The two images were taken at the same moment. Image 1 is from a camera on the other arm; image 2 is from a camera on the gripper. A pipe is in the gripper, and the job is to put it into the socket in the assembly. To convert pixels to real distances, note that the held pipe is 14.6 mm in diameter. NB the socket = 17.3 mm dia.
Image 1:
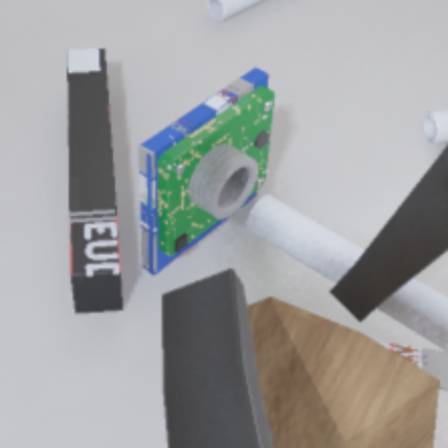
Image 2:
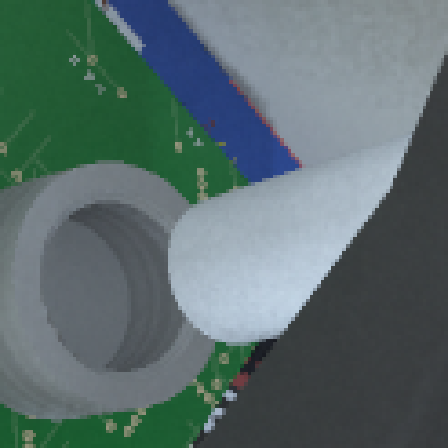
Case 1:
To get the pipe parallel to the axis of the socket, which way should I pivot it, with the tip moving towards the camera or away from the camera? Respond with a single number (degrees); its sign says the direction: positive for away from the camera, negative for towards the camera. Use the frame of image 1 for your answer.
1.9
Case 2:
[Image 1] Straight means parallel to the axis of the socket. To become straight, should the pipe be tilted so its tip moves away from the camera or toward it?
It should be tilted so its tip moves away from the camera.
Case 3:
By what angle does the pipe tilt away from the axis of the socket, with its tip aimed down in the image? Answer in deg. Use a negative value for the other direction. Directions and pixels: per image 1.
2.4
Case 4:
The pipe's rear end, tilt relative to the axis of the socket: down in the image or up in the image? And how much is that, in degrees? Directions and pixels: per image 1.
2.4° up
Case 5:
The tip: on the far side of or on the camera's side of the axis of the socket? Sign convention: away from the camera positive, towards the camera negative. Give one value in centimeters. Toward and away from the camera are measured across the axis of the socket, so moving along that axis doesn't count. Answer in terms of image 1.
-0.02
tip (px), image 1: x=259, y=212
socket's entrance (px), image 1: x=235, y=189
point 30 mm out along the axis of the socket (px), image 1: x=301, y=232
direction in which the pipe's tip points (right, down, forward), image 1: [-0.73, -0.47, 0.49]
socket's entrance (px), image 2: x=125, y=284
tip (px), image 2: x=230, y=270
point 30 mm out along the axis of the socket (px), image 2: x=336, y=237
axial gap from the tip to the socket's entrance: 1.30 cm
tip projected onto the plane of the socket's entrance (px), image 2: x=144, y=289
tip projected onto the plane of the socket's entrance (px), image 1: x=231, y=194
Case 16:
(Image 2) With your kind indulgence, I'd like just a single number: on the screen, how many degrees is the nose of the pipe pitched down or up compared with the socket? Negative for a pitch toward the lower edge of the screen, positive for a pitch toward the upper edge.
-2.5°
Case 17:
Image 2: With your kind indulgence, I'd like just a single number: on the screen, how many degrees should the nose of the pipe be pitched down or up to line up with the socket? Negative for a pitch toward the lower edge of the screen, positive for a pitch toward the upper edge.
+2.5°
